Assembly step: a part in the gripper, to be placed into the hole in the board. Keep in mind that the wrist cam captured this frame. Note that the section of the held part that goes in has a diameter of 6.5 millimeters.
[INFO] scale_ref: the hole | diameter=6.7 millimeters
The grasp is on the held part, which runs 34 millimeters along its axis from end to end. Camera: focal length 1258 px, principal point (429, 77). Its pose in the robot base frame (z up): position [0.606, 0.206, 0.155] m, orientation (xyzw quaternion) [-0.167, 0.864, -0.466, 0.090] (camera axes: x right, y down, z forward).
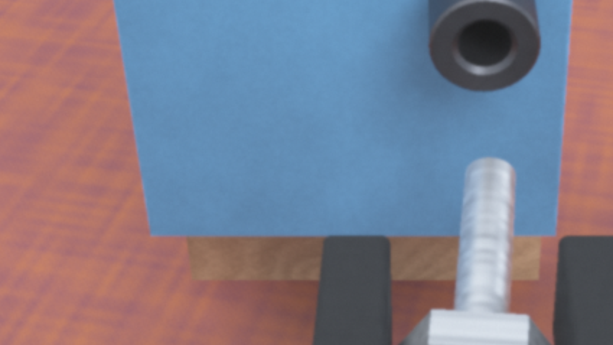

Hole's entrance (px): (484, 47)
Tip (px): (490, 175)
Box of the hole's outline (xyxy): [457, 23, 512, 69]
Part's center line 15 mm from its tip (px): (484, 264)
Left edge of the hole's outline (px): (457, 48)
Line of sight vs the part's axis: 45 degrees
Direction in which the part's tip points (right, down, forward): [0.08, -0.66, 0.75]
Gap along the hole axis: 2.4 mm
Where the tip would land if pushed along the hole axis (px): (489, 164)
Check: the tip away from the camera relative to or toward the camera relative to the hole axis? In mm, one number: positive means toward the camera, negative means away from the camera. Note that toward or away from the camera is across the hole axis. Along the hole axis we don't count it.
-18.1
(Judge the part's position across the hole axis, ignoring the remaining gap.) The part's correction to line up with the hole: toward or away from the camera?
Toward
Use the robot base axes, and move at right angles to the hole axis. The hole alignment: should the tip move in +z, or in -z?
+z
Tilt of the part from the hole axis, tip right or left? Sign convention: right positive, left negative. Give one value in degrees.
5
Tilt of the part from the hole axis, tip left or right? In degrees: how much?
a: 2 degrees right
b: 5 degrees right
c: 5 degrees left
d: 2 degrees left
b
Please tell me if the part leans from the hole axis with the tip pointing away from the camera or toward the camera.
Toward
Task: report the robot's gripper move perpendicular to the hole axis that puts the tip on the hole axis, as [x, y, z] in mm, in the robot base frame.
[1.0, 0.4, 18.1]
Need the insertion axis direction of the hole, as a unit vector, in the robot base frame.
[0.37, -0.93, 0.00]
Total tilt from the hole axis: 9 degrees
